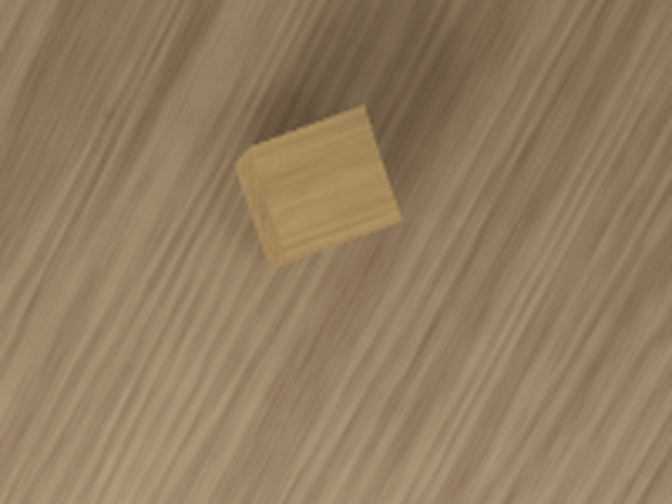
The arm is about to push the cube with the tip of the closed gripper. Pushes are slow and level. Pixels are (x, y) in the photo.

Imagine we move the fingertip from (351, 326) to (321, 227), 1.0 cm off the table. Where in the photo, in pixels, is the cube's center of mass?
(314, 191)

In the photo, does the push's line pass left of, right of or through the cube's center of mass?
Through it

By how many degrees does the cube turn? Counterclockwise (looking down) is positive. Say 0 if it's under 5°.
0
